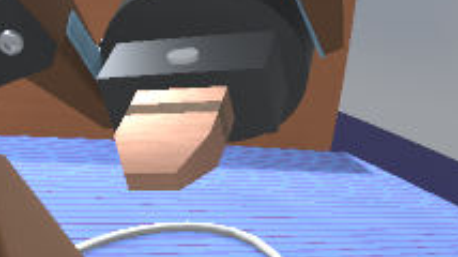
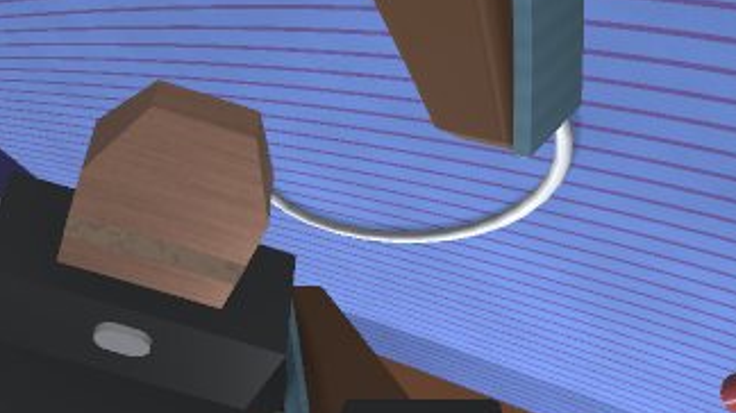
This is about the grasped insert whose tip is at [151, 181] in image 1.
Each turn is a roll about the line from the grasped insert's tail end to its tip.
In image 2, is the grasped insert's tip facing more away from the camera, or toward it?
Toward
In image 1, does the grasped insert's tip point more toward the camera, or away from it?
Toward
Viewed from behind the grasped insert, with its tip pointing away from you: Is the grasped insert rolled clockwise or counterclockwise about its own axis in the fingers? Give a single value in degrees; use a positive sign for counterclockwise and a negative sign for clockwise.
+11
